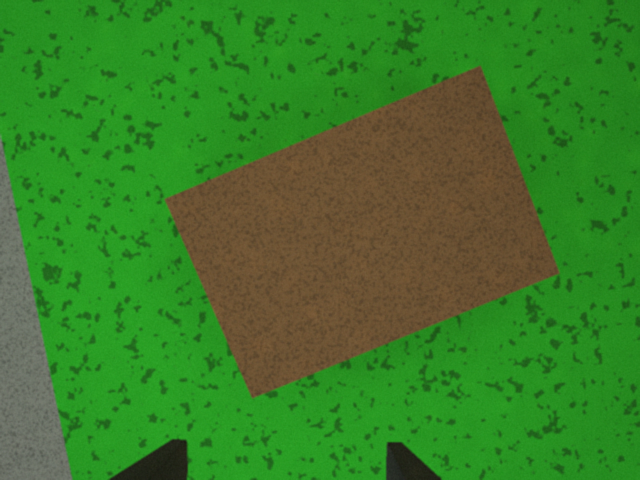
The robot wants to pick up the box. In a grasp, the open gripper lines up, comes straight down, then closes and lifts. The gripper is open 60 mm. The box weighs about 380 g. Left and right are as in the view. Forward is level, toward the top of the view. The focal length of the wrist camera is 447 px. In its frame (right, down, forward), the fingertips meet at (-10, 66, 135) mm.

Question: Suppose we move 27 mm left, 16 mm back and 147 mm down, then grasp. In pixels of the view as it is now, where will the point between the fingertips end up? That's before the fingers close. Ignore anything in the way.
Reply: (262, 353)

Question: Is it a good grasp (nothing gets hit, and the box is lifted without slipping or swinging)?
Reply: No
